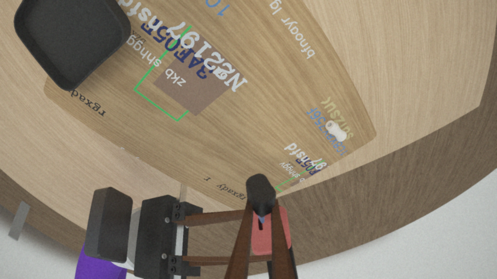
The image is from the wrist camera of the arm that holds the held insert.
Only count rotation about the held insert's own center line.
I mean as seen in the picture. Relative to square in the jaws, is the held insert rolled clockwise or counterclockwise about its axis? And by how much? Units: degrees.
Counterclockwise, 29 deg
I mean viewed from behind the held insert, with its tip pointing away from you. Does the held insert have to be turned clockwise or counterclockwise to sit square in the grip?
Clockwise
